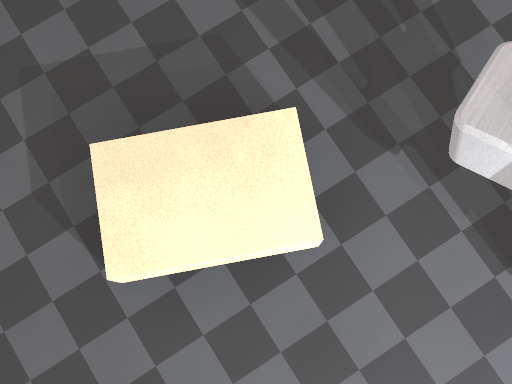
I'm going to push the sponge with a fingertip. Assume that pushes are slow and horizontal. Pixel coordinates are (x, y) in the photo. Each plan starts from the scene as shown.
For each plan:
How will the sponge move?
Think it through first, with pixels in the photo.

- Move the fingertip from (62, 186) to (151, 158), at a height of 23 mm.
Center of mass: (207, 196)
Looking along the push, its line passes 24 mm left of the center of mass.
Pushing on the left turns it clockwise.
Answer: It slides, and turns clockwise by about 20° (seen from above).

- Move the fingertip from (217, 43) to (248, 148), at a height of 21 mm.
Center of mass: (207, 196)
Looking along the push, its line passes 26 mm left of the center of mass.
Pushing on the left turns it clockwise.
Answer: It slides, and turns clockwise by about 20° (seen from above).

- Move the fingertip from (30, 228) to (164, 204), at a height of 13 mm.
Center of mass: (207, 196)
The line of the push goes through the center of mass.
That leaves almost no lever to turn it.
Answer: It slides along with almost no turn.

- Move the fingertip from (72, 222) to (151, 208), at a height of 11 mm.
Center of mass: (207, 196)
The line of the push goes through the center of mass.
That leaves almost no lever to turn it.
Answer: It slides along with almost no turn.

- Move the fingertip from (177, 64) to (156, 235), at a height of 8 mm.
Center of mass: (207, 196)
Looking along the push, its line passes 24 mm right of the center of mass.
Pushing on the right turns it counterclockwise.
Answer: It slides, and turns counterclockwise by about 45° (seen from above).

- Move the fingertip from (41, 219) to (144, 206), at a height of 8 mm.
Center of mass: (207, 196)
Looking along the push, its line passes 1 mm left of the center of mass.
That leaves almost no lever to turn it.
Answer: It slides along with almost no turn.

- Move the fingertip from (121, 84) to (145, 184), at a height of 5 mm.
Center of mass: (207, 196)
Looking along the push, its line passes 29 mm right of the center of mass.
Pushing on the right turns it counterclockwise.
Answer: It slides, and turns counterclockwise by about 20° (seen from above).

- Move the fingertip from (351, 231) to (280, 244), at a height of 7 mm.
Center of mass: (207, 196)
Looking along the push, its line passes 29 mm left of the center of mass.
Pushing on the left turns it clockwise.
Answer: It slides, and turns clockwise by about 15° (seen from above).
